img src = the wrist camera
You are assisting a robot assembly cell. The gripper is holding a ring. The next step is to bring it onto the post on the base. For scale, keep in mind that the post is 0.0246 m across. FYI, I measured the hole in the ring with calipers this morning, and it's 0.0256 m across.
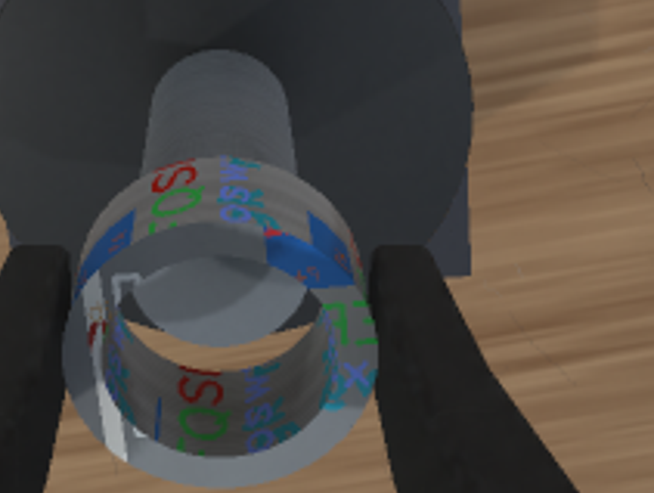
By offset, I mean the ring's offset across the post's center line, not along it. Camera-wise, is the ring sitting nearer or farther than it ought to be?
nearer
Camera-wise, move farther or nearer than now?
Farther
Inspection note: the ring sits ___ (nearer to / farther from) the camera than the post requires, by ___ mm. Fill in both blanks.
Nearer to, 7.6 mm
